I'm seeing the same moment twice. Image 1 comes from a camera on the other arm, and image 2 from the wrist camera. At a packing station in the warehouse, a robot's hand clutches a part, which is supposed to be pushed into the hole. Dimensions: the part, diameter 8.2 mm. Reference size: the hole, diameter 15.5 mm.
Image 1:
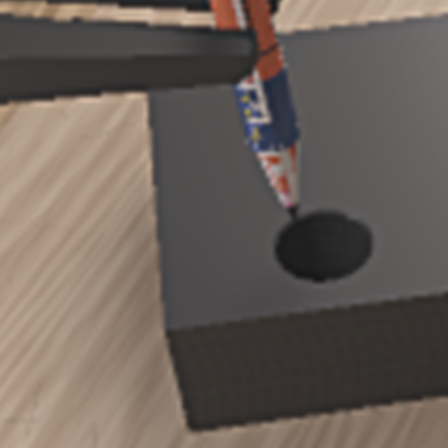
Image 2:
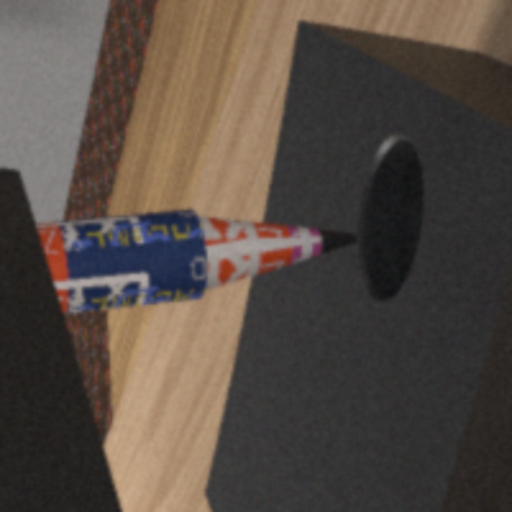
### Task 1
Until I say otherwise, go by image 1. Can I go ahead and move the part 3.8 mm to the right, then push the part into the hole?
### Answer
Not yet. Tilt the part's rear end 5.3° to the right and 10.7° toward the viewer, pivoting on its leading end. Then make that move, and guide it straight in.
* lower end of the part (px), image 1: (296, 222)
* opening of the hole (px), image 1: (323, 245)
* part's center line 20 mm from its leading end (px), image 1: (268, 114)
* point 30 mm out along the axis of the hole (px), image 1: (305, 103)
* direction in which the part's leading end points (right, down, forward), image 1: [0.11, 0.75, 0.65]
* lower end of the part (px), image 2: (355, 238)
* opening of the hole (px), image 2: (389, 217)
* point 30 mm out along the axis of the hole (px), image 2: (88, 179)
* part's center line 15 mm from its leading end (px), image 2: (204, 253)
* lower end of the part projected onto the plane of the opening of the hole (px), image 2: (398, 244)
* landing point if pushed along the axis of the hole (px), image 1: (299, 241)

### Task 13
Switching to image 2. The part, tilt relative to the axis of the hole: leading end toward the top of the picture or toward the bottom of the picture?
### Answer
up
